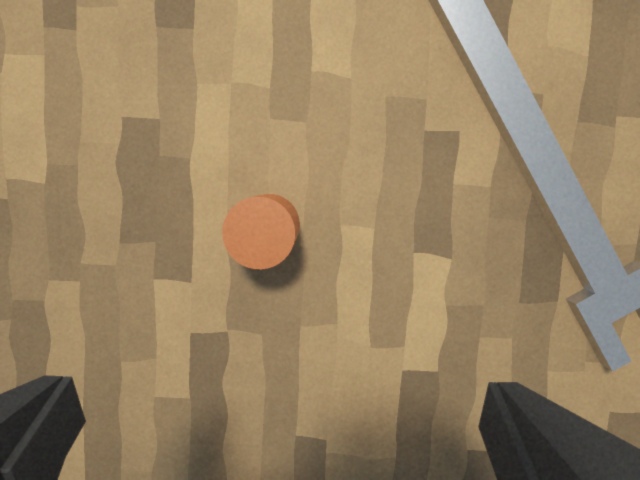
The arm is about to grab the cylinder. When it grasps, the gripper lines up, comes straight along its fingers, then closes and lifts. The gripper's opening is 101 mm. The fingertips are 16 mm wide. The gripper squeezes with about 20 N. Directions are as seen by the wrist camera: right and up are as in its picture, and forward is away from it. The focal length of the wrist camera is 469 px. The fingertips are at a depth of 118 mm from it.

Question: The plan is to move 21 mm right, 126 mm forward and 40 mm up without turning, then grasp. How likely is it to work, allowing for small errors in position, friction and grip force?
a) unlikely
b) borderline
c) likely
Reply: a

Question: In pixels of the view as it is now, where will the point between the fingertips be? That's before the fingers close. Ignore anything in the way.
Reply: [342, 241]

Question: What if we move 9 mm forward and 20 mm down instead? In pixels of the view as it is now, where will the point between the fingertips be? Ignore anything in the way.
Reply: [283, 464]

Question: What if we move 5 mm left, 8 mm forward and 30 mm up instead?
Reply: [264, 278]
